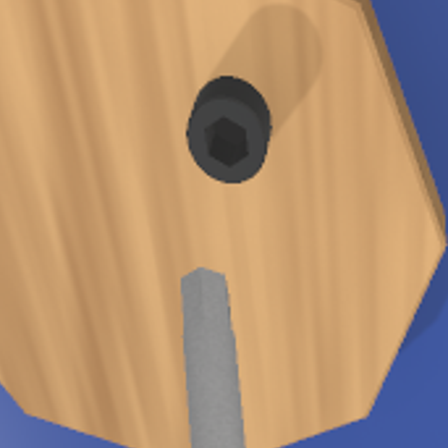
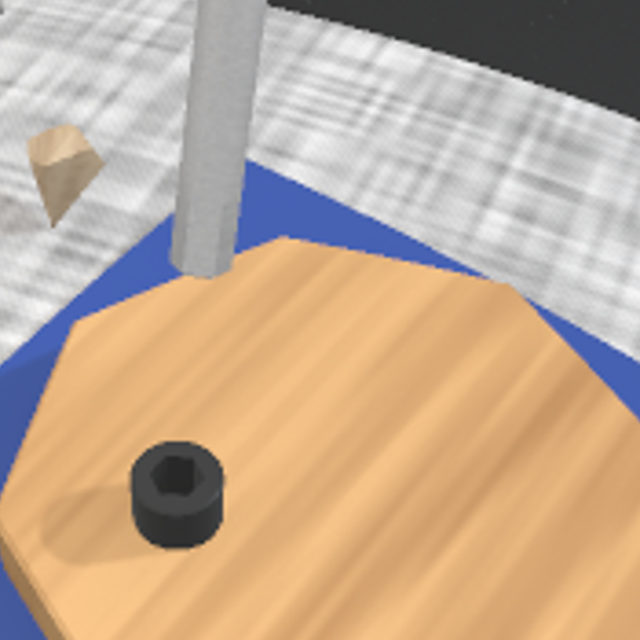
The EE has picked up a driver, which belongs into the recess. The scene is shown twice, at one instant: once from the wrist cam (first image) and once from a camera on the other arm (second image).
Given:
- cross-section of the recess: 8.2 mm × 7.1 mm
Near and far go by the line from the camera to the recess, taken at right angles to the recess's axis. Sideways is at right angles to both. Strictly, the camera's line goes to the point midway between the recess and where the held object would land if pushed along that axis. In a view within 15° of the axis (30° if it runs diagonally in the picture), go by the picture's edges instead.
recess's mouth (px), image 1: (226, 142)
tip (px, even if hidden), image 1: (204, 283)
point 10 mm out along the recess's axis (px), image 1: (219, 166)
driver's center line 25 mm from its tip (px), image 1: (216, 422)
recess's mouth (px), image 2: (176, 475)
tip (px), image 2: (200, 268)
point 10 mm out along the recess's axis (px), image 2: (175, 433)
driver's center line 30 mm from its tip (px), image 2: (228, 36)
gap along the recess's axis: 37.4 mm
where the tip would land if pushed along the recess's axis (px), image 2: (200, 450)
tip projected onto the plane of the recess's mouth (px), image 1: (231, 177)
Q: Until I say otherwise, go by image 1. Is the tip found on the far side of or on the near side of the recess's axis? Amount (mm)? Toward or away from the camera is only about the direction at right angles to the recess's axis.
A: far side, 5.3 mm
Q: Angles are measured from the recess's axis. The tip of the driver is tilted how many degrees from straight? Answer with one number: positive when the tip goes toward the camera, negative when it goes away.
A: +17°
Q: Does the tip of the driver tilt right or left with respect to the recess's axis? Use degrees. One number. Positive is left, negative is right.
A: +15
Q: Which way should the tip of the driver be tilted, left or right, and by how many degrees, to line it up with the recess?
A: Right, 15 degrees
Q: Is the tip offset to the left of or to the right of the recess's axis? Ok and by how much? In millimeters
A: right, 2.3 mm
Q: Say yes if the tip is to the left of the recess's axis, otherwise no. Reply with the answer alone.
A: no
